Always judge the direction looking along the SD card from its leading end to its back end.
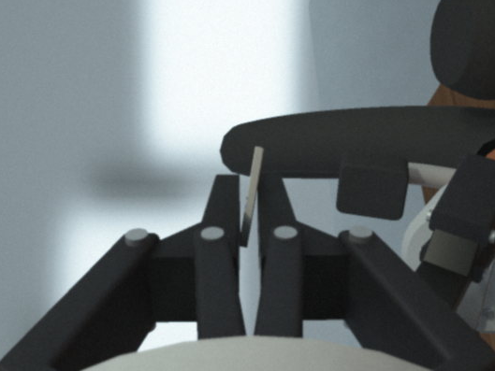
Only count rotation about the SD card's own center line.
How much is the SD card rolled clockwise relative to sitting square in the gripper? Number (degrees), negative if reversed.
-10

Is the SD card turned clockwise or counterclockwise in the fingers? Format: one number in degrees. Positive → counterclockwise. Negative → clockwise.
+10
